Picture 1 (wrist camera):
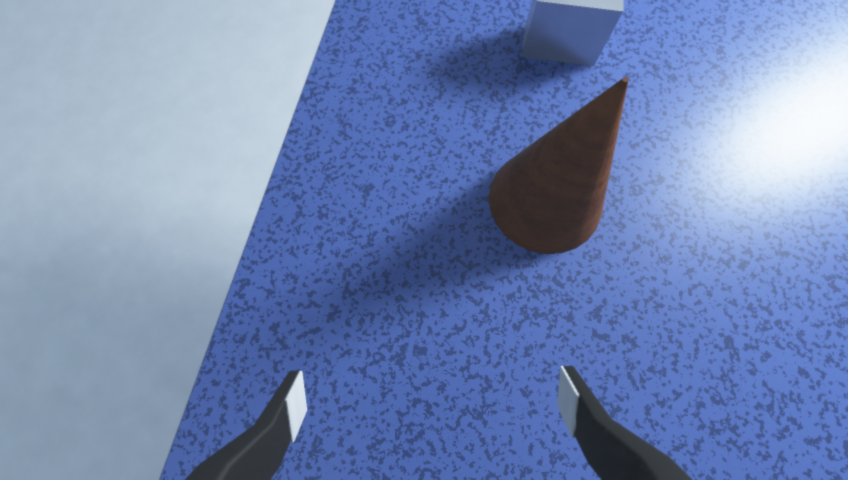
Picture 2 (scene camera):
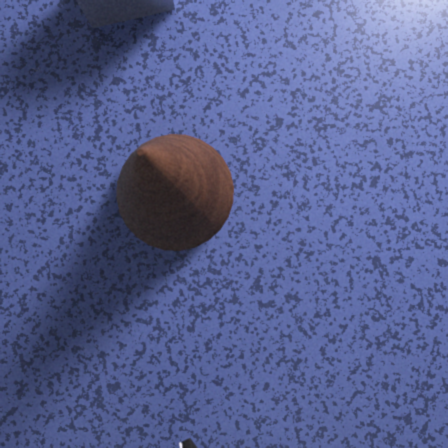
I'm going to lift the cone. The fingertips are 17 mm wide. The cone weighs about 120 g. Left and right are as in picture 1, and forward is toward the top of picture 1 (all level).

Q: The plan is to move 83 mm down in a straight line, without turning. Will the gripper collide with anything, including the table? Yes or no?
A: No
